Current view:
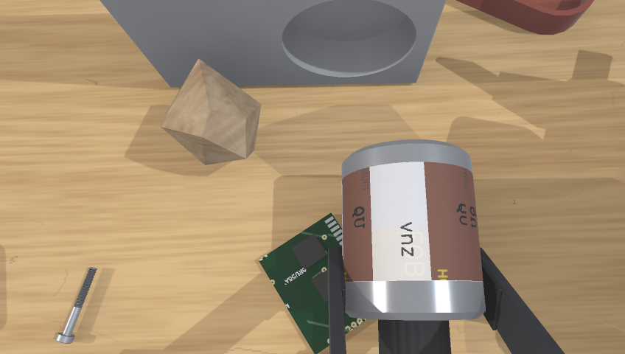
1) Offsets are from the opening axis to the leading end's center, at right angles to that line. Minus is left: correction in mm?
-18 mm
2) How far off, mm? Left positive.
-18 mm
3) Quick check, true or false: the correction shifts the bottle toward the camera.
True
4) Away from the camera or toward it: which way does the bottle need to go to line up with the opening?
toward
